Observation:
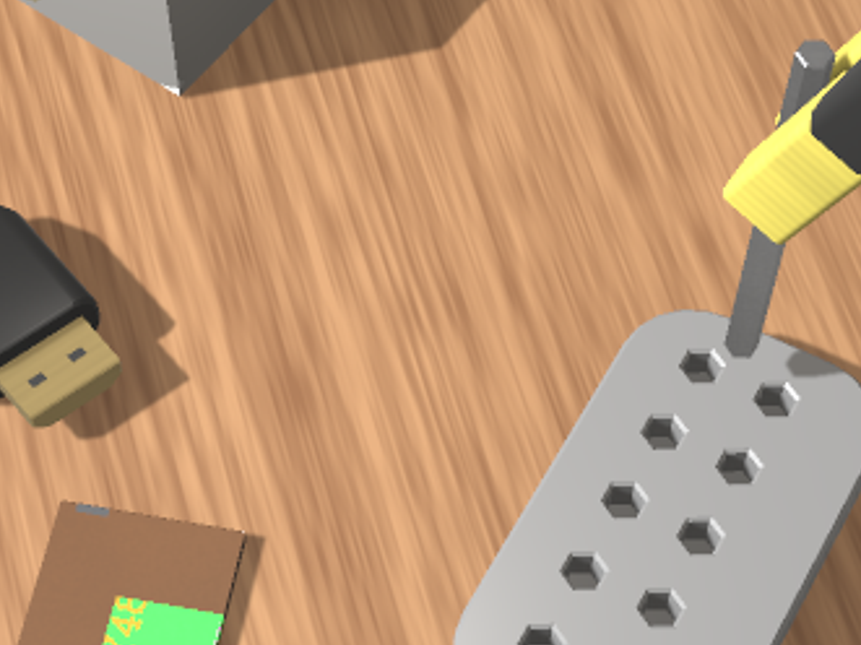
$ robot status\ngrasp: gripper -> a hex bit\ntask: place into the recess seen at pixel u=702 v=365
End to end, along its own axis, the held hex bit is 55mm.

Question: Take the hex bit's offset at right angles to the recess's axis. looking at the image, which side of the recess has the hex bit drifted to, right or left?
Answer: right
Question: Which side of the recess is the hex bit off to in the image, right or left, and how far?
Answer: Right, 4.1 mm
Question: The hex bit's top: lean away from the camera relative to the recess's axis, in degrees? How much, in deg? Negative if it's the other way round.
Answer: 0
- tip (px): (740, 346)
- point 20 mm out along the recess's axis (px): (723, 275)
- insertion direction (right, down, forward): [-0.01, 0.45, 0.89]
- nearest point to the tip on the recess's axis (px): (709, 337)
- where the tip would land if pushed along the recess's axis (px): (733, 374)
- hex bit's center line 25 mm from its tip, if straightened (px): (771, 227)
